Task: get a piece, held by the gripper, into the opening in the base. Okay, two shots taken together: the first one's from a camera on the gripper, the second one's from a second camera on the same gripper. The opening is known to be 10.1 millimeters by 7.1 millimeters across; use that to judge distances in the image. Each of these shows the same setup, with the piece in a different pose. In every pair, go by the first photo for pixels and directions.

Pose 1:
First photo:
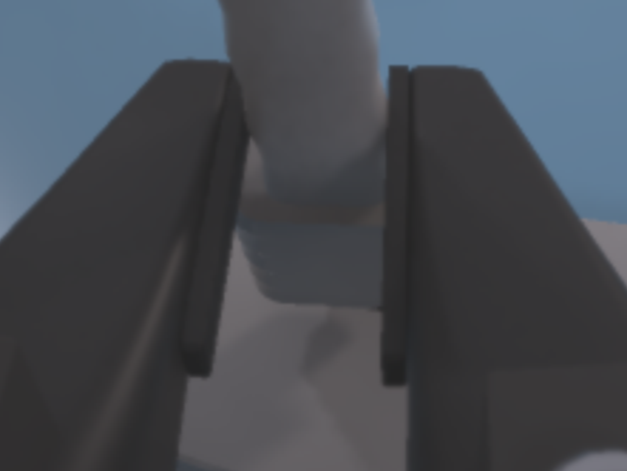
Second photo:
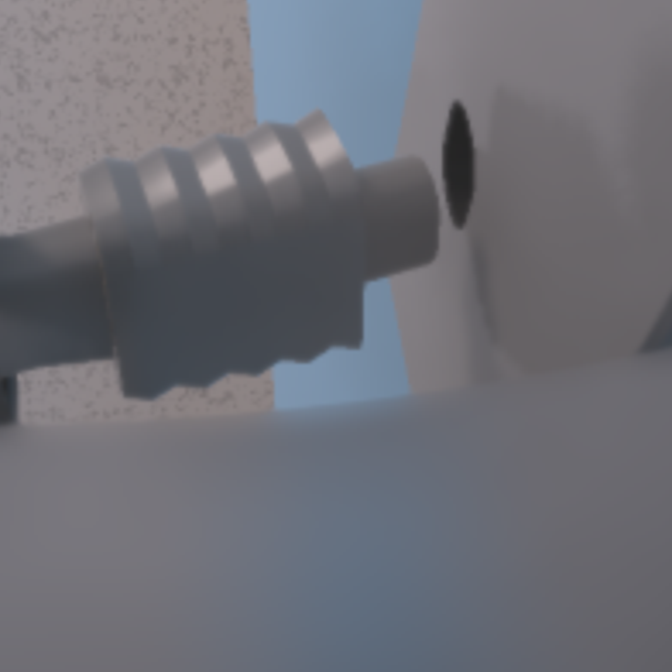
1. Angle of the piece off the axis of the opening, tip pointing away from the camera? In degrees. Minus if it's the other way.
10

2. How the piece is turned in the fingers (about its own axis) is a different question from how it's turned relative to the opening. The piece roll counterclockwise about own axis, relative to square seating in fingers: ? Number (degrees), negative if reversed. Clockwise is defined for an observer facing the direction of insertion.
-1

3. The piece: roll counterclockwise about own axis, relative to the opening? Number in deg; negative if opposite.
15

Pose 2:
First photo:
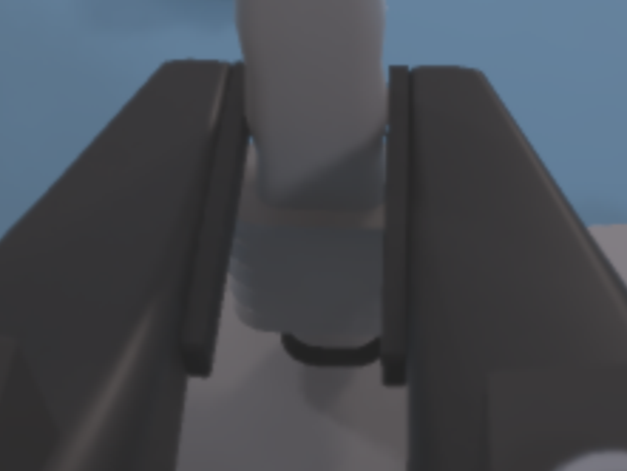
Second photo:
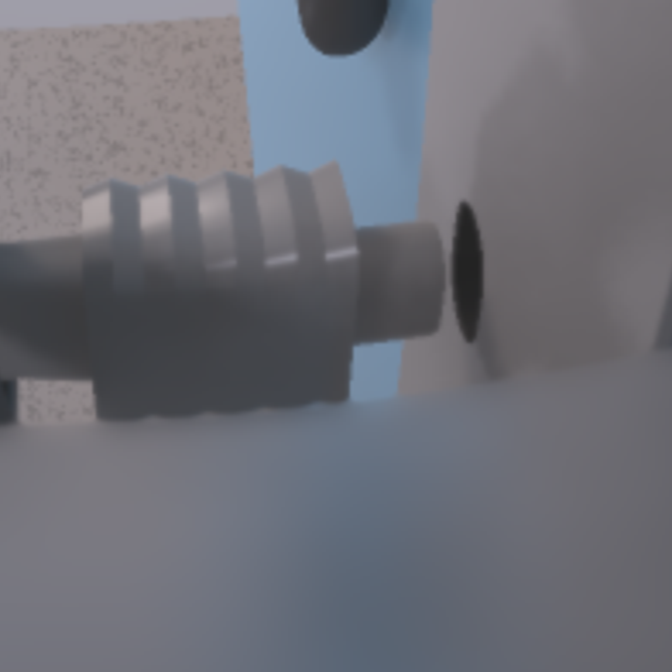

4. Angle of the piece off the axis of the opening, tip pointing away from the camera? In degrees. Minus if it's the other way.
0

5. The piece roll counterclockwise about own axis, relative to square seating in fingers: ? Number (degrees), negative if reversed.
0

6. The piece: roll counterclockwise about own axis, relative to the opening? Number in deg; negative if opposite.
0

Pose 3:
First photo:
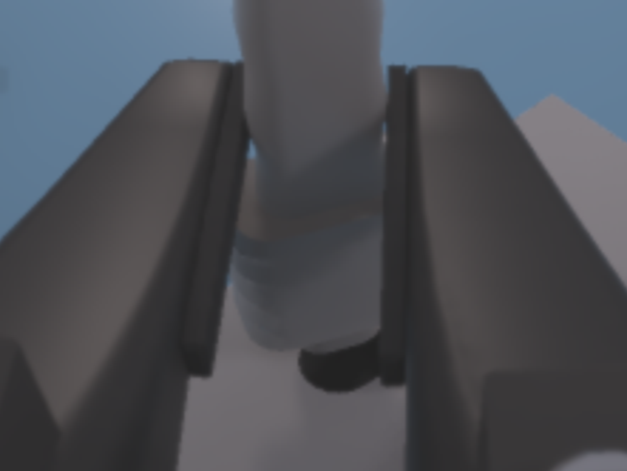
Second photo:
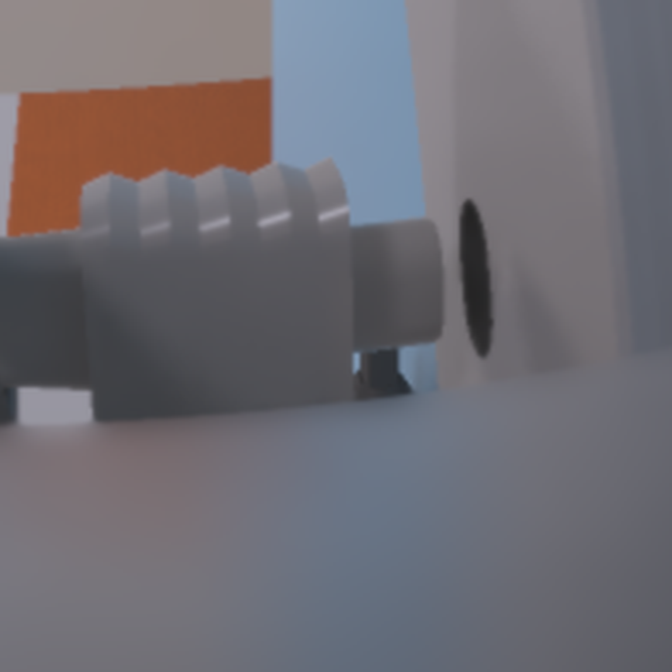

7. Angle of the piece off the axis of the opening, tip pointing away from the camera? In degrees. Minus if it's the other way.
-1

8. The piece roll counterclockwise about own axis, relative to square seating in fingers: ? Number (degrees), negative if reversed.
22

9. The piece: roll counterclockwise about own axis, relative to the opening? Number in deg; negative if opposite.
-18

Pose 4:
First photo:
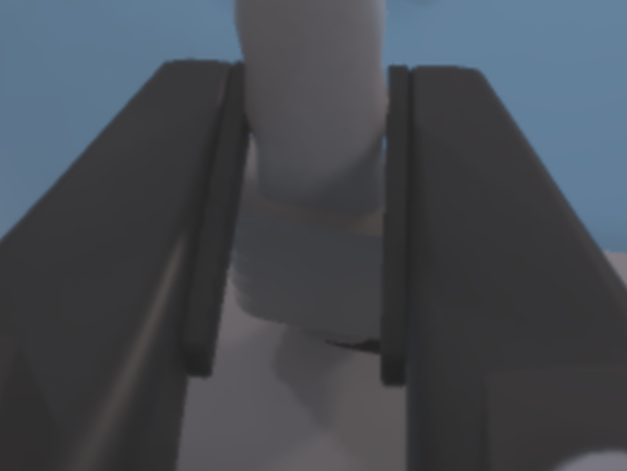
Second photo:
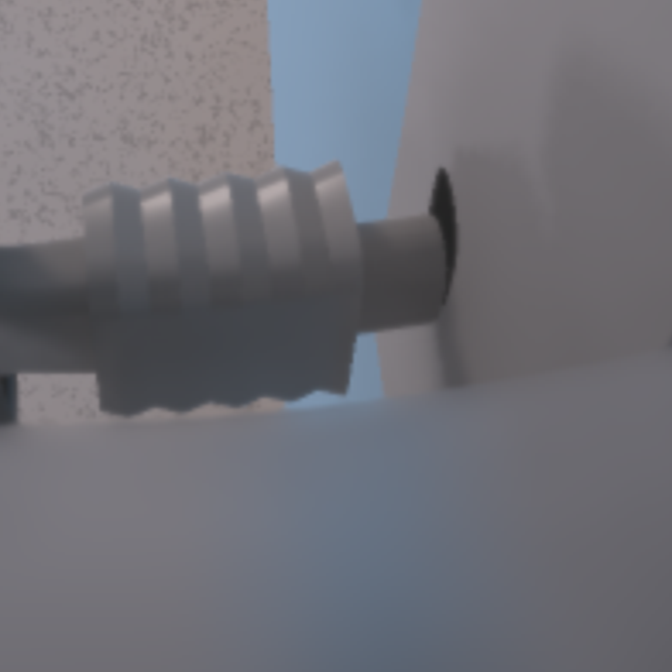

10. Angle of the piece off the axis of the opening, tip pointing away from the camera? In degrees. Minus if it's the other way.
4

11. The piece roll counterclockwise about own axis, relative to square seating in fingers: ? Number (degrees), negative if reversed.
-10

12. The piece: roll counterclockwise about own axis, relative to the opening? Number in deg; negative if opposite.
4

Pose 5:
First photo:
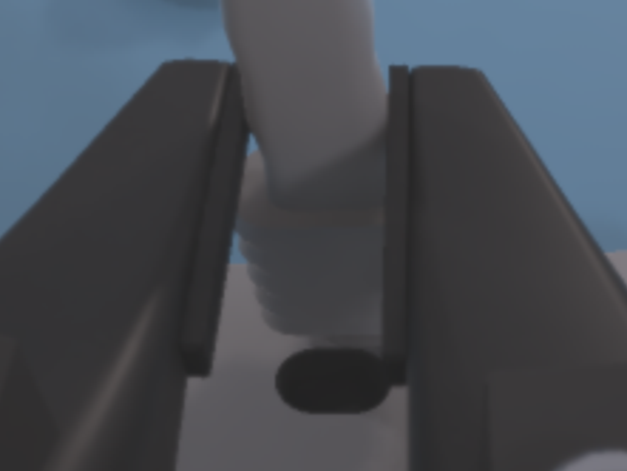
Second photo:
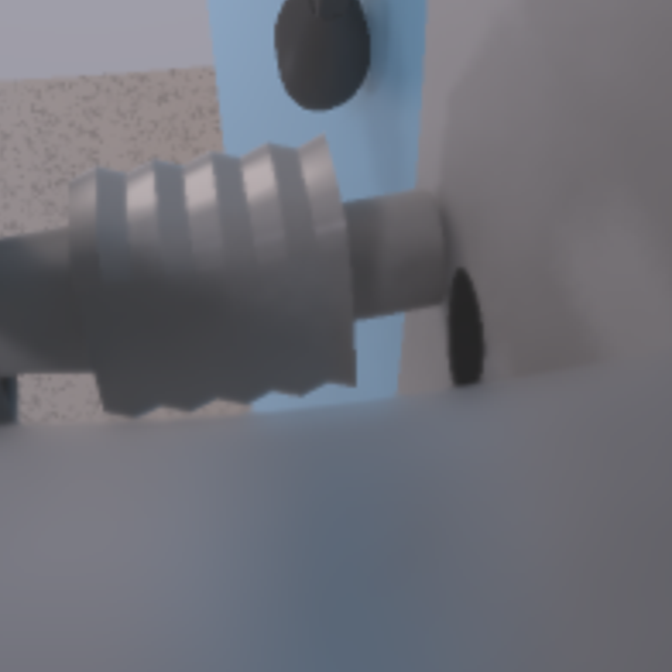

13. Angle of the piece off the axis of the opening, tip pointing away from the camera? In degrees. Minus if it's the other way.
-2

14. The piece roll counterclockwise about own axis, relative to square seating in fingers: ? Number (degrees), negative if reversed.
0

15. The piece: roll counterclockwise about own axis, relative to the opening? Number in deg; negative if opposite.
-2
